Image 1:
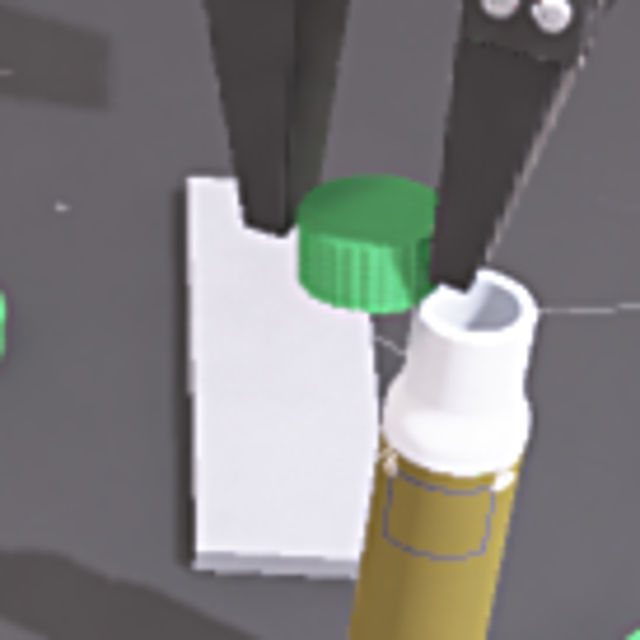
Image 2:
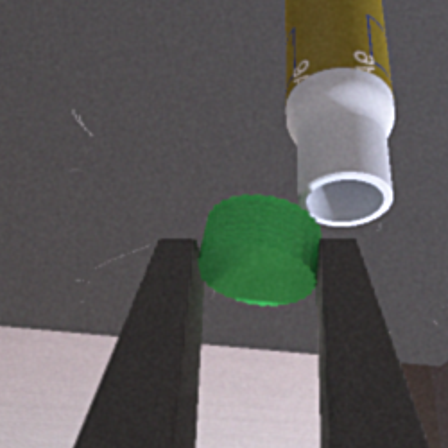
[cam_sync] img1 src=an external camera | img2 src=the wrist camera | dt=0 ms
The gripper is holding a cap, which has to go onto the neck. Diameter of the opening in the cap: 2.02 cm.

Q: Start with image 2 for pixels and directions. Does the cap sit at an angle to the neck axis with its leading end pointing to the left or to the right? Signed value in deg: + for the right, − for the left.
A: 7

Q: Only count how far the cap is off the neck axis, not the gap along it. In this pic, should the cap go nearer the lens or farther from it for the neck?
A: Nearer

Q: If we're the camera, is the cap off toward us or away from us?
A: away from us

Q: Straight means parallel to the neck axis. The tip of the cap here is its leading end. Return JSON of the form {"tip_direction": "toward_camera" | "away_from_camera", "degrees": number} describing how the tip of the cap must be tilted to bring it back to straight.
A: {"tip_direction": "toward_camera", "degrees": 3}

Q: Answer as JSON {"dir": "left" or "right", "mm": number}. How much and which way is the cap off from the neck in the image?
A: {"dir": "left", "mm": 17.2}

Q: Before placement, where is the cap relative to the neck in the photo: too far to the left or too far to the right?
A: It's too far to the left.
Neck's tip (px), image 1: [475, 304]
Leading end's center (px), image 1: [370, 274]
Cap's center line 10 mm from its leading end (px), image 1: [371, 220]
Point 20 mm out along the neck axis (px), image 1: [493, 203]
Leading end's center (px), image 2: [264, 230]
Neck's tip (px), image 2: [345, 202]
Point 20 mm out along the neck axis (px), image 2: [350, 288]
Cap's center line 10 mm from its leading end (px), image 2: [257, 269]
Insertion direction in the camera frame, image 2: [0.00, -0.87, 0.49]
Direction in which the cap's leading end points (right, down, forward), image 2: [0.13, -0.84, 0.53]
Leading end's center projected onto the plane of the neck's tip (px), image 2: [264, 215]
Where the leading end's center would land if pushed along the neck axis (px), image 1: [368, 292]
